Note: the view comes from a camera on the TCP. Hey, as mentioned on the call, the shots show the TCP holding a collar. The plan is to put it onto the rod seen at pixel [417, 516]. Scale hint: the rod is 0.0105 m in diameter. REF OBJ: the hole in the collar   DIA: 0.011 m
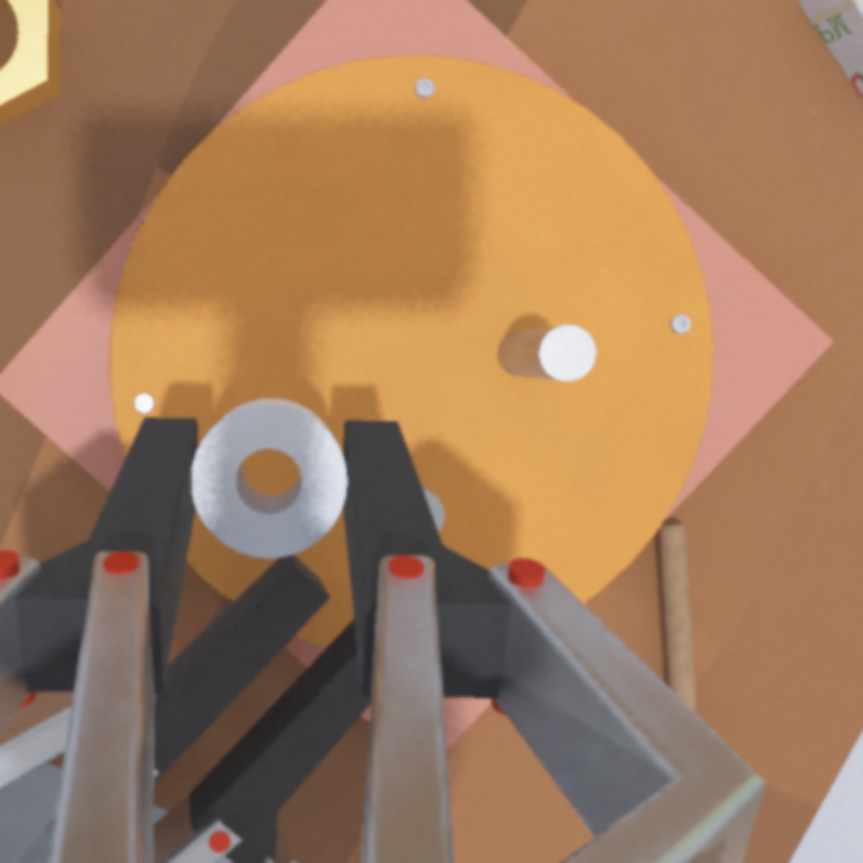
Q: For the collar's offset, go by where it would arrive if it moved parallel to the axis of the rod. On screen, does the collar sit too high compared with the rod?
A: Yes
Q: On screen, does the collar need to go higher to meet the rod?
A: No
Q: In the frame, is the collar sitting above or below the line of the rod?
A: Above
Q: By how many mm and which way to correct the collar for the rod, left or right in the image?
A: 28.1 mm right
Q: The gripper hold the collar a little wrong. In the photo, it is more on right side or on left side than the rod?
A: Left side
